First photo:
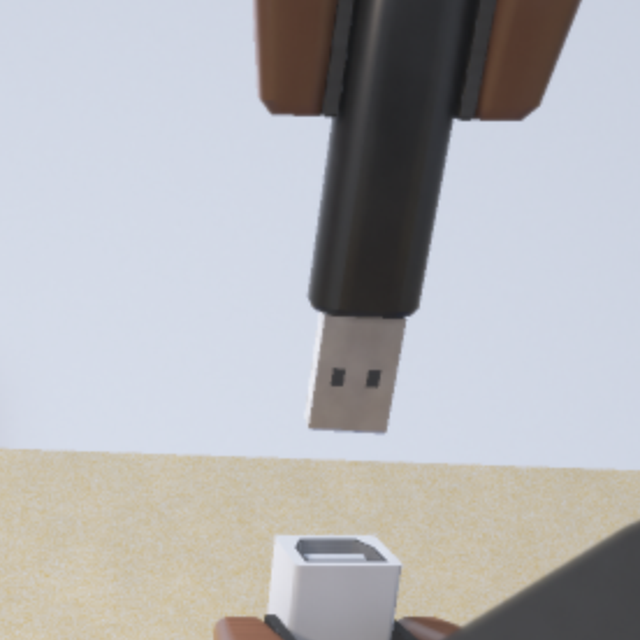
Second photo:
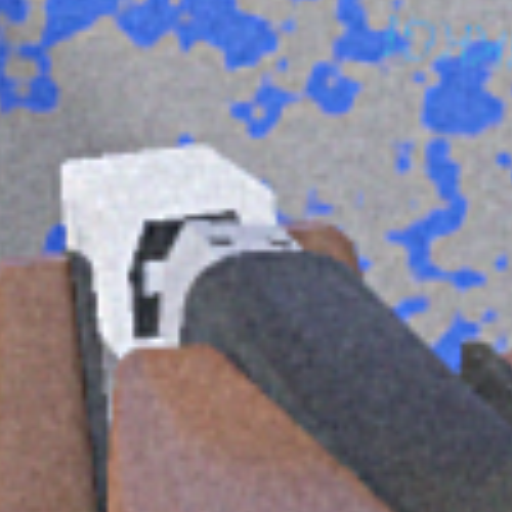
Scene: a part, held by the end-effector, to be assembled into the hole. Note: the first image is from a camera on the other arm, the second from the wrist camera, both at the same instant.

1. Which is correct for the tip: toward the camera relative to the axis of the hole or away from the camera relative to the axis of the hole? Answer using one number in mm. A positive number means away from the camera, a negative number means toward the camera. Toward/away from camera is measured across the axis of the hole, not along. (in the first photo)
2.1
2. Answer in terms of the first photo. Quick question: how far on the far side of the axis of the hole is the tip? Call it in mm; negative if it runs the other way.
2.1
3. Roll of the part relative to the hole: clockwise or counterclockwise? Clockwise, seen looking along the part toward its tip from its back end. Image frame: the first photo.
Clockwise
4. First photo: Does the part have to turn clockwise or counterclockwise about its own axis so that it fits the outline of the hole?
Counterclockwise
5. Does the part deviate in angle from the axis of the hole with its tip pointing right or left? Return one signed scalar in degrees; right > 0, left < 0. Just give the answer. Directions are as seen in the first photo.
-2
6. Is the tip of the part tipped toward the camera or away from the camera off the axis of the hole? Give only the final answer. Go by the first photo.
Away
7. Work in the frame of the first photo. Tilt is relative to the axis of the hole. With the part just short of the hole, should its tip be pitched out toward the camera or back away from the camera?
Out toward the camera
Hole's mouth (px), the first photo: (336, 549)
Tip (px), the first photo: (342, 422)
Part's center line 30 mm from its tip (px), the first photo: (392, 112)
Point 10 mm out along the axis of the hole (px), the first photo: (347, 459)
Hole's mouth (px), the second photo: (194, 274)
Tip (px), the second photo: (225, 277)
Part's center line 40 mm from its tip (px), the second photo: (402, 490)
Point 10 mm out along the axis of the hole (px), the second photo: (222, 301)
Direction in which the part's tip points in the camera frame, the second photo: [-0.02, -0.34, 0.94]
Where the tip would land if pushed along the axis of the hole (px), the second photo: (187, 242)
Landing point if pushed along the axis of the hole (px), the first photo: (328, 543)
